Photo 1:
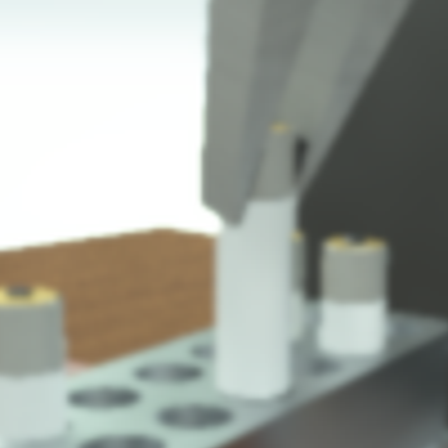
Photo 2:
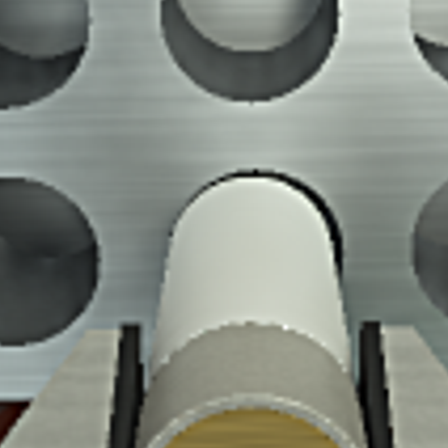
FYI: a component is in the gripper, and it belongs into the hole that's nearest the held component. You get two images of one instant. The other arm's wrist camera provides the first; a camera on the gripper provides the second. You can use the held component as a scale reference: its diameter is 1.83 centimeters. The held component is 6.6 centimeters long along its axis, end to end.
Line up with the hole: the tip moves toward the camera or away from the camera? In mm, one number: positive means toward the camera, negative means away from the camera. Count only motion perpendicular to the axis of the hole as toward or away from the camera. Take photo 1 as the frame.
-0.4
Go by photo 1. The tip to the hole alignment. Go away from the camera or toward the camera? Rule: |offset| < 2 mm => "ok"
ok
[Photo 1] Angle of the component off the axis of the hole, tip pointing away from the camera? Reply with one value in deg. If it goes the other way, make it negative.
0.1
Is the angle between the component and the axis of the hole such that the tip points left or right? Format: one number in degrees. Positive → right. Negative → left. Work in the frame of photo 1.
-0.1
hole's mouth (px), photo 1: (254, 389)
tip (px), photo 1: (252, 389)
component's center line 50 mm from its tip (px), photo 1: (255, 191)
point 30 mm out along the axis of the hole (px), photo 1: (256, 273)
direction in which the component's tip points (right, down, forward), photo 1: [-0.02, 0.94, 0.35]
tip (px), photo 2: (251, 254)
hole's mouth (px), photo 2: (256, 255)
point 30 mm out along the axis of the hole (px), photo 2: (257, 347)
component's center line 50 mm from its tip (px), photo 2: (251, 432)
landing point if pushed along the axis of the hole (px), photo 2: (251, 254)
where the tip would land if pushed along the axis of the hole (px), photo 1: (252, 389)
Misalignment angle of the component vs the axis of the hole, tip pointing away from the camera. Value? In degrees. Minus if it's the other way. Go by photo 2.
-0.1
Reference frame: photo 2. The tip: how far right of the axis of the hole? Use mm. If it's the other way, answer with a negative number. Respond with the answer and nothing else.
-0.6
